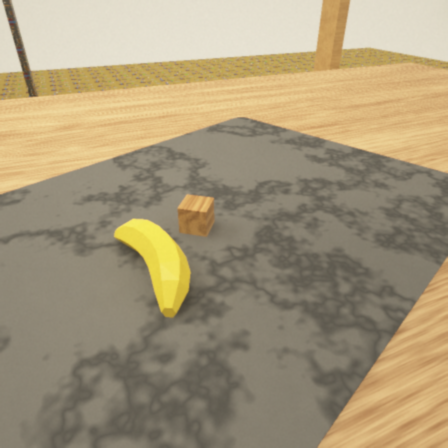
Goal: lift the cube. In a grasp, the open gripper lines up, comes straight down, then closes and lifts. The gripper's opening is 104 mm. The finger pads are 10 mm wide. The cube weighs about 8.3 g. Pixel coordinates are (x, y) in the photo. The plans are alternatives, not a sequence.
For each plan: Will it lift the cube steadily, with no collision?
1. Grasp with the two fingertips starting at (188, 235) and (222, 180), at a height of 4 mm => Yes.
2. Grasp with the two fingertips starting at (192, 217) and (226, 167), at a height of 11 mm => No.
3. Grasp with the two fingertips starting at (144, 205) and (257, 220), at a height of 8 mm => Yes.
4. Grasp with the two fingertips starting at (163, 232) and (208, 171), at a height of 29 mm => No.
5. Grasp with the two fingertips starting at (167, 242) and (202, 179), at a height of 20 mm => No.
